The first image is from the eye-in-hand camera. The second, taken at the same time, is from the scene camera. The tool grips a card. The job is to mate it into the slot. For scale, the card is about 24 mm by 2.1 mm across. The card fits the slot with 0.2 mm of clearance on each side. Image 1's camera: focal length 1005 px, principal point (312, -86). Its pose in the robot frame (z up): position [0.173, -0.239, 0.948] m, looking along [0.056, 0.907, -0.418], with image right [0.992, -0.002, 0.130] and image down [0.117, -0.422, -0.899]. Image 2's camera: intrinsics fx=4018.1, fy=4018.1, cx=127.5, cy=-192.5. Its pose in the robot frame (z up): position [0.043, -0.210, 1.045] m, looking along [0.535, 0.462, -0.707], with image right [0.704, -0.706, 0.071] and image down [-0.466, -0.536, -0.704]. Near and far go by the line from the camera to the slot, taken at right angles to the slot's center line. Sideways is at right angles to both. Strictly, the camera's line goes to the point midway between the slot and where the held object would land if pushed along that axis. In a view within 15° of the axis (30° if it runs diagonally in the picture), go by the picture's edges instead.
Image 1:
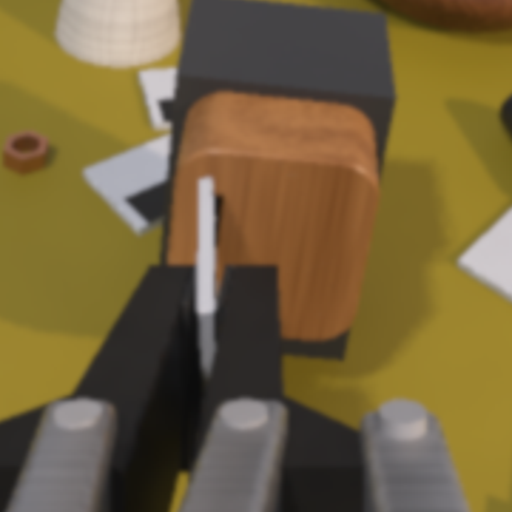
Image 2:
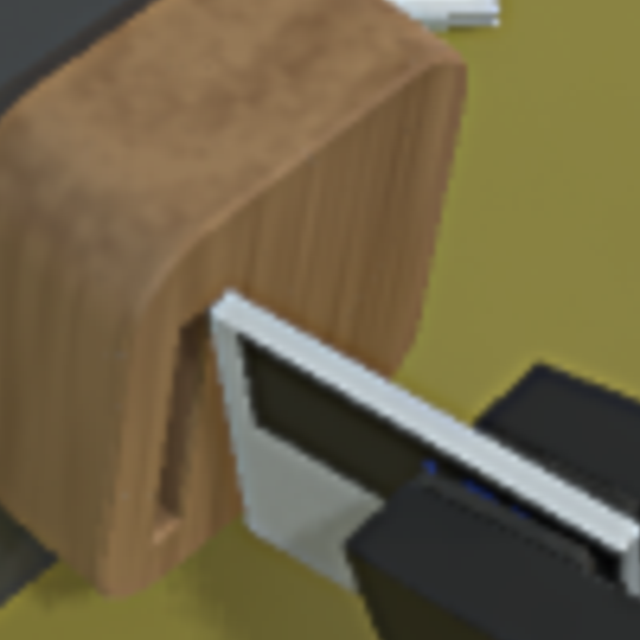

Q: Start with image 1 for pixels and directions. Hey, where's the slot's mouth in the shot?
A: (208, 252)

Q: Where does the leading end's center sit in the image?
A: (208, 242)

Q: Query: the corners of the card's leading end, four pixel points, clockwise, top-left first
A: (199, 178), (212, 177), (217, 304), (205, 305)

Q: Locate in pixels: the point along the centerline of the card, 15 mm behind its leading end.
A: (209, 303)

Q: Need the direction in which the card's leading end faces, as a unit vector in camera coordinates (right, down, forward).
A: [-0.10, -0.29, 0.95]

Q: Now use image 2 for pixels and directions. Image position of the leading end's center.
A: (237, 412)

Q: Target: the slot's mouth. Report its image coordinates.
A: (181, 428)

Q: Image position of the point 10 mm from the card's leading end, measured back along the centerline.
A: (357, 483)

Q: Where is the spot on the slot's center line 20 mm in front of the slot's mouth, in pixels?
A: (399, 613)

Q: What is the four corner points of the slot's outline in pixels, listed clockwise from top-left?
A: (183, 327), (210, 307), (180, 521), (155, 541)

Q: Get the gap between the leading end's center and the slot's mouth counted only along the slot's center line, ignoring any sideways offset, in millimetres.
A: 4.5

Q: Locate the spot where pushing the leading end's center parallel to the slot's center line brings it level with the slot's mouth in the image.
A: (188, 371)

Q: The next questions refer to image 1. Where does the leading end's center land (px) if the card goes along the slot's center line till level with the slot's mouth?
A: (211, 223)

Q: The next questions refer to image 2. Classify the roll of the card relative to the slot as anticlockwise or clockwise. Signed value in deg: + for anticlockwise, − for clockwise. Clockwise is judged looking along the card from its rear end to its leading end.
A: 8

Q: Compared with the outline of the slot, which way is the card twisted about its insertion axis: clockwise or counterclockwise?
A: It's twisted counterclockwise.

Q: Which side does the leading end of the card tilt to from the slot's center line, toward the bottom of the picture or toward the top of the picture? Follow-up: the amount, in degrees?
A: 9° down

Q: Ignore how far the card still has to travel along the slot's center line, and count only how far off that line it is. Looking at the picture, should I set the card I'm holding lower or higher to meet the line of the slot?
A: lower

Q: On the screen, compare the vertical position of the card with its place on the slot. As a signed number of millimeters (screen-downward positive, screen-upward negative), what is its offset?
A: -3.2 mm

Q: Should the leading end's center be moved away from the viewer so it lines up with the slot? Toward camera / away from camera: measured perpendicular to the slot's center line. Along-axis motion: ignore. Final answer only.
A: yes

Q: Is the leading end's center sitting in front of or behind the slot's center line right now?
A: in front

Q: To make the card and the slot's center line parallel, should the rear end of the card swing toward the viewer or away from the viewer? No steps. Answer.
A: away

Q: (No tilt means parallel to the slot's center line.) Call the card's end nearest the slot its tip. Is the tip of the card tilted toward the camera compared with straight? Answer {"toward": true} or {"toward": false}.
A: {"toward": false}

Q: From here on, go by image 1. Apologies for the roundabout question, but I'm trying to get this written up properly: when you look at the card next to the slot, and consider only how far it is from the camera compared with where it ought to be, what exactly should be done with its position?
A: Move it farther from the camera

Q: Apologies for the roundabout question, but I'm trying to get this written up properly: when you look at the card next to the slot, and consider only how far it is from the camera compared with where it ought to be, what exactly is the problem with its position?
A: It's too close to the camera
